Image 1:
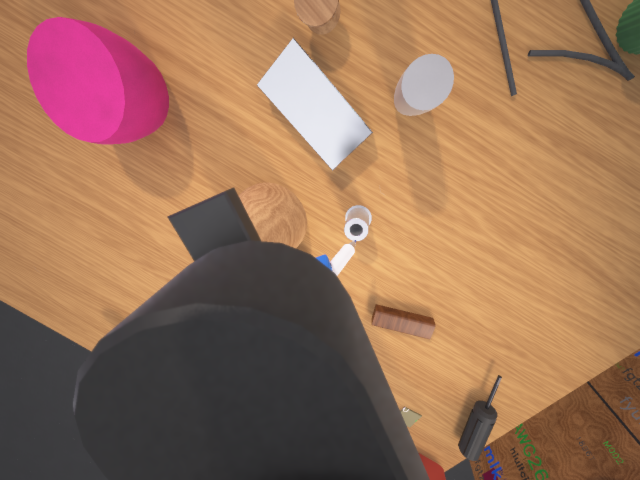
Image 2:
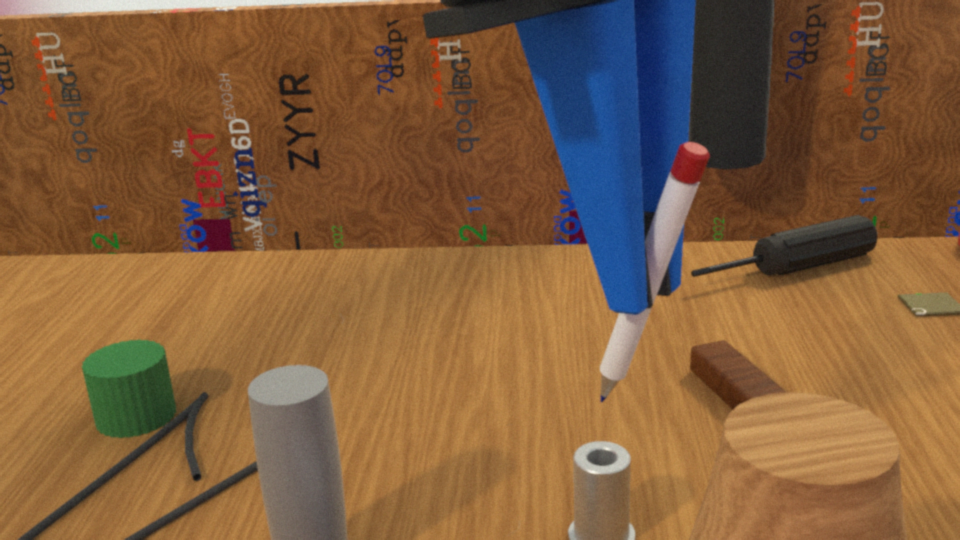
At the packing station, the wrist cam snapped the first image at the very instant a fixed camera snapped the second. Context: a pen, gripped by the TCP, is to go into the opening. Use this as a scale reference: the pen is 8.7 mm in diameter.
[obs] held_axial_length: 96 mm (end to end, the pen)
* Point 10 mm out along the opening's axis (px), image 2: (602, 431)
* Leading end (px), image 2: (601, 401)
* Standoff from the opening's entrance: 0.0207 m
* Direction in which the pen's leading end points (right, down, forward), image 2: [-0.20, 0.80, 0.57]
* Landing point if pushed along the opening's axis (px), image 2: (601, 454)

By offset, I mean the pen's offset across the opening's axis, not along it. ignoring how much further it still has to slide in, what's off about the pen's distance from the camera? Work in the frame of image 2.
it's too far

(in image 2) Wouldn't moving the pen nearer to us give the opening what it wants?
Yes

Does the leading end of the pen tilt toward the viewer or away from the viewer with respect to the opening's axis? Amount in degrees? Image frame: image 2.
Away, 10.3 deg

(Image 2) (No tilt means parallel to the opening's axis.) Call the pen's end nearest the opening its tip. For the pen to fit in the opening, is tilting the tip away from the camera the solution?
No
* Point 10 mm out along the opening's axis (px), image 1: (355, 234)
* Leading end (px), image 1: (355, 240)
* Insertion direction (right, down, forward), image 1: [0.18, -0.37, 0.91]
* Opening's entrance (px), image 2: (601, 456)
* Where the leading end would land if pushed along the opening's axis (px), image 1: (357, 230)

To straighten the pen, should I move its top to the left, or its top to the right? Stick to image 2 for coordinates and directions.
Top to the left
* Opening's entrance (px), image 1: (356, 230)
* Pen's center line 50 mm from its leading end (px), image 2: (646, 281)
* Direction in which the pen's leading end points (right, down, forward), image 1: [0.46, -0.45, 0.77]

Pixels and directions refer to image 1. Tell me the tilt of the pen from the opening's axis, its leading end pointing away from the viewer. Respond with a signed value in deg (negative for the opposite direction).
-9.5

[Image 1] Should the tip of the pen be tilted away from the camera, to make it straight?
Yes
